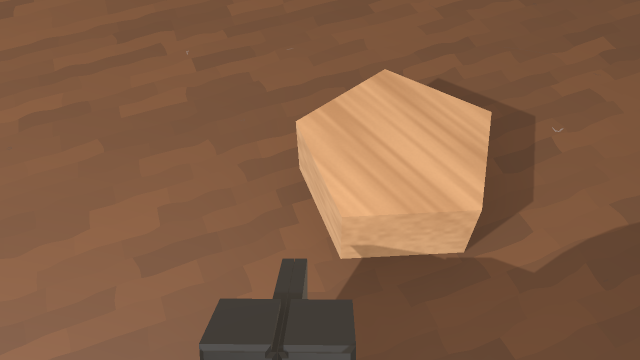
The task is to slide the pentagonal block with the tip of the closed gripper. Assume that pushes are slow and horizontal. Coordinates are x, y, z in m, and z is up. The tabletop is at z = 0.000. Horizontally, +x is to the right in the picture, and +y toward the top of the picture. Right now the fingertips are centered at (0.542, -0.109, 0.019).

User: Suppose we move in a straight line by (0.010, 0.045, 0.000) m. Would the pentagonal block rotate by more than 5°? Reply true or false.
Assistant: true
